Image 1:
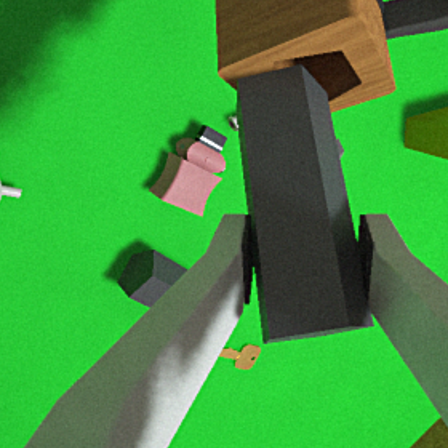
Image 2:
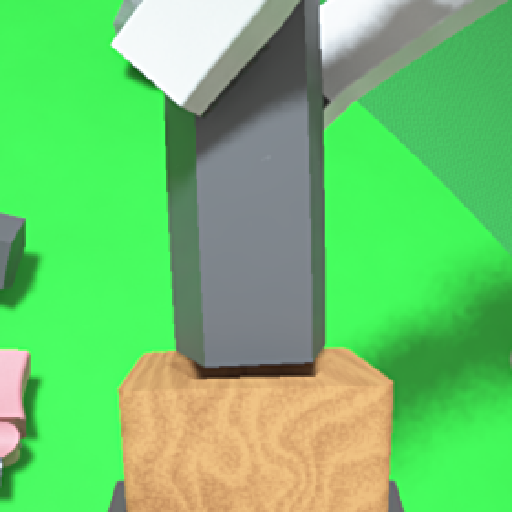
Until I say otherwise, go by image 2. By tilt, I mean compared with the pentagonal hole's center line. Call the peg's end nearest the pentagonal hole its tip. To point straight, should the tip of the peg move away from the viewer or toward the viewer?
toward

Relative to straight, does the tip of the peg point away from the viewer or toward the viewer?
away

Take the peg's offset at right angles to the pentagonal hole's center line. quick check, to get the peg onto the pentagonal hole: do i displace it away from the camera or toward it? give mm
toward the camera, 12 mm
